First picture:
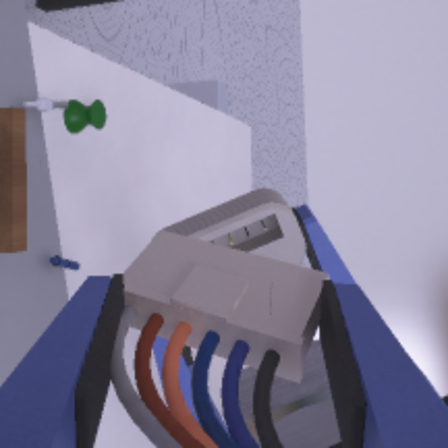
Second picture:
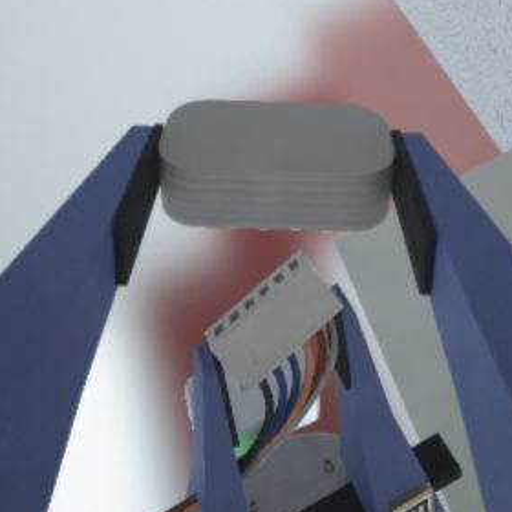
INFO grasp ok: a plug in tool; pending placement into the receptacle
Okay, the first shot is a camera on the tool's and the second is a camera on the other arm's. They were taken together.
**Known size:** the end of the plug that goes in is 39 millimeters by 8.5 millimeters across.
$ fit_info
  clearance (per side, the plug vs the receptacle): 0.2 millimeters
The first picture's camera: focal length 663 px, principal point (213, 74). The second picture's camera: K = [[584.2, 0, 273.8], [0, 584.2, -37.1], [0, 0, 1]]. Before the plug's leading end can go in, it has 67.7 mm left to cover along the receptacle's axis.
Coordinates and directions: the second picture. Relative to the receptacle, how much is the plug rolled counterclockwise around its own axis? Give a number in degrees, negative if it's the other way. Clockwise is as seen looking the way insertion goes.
-22.5

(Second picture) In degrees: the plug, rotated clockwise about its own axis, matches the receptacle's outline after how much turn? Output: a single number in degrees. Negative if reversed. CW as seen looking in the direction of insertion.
-22.5

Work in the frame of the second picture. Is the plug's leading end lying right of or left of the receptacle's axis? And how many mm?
Left, 4.8 mm

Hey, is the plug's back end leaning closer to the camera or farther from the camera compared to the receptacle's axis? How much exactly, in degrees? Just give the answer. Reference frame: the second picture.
Closer, 1.5°

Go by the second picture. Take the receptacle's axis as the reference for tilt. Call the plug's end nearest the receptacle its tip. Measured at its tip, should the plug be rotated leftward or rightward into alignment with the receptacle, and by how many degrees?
Rightward, 33.3°

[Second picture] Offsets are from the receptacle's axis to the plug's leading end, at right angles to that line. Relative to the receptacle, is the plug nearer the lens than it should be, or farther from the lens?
Farther

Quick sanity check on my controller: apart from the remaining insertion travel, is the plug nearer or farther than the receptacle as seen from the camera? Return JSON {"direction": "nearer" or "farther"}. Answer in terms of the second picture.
{"direction": "farther"}

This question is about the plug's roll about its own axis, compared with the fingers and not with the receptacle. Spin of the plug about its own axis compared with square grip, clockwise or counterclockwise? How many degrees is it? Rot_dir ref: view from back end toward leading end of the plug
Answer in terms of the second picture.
Counterclockwise, 2.2°

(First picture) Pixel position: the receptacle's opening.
(223, 248)

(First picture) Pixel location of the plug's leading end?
(241, 265)

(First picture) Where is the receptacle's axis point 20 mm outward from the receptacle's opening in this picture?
(232, 276)

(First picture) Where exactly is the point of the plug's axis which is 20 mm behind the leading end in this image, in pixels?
(202, 327)

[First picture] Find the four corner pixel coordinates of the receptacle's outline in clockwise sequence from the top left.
(162, 260), (274, 213), (284, 236), (173, 283)

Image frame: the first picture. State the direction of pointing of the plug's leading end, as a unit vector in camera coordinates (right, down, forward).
[0.41, -0.35, 0.84]

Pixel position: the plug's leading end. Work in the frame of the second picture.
(256, 297)

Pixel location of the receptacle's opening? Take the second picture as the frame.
(276, 177)

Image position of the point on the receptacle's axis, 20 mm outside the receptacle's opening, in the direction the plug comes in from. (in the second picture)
(274, 243)

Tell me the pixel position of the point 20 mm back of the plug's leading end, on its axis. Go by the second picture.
(289, 337)

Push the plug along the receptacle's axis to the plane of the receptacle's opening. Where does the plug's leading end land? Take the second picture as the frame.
(258, 116)

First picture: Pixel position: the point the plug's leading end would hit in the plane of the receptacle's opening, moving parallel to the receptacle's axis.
(209, 172)

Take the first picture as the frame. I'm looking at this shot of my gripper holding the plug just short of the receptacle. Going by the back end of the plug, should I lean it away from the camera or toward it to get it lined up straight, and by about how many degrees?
Toward the camera, 4.1°
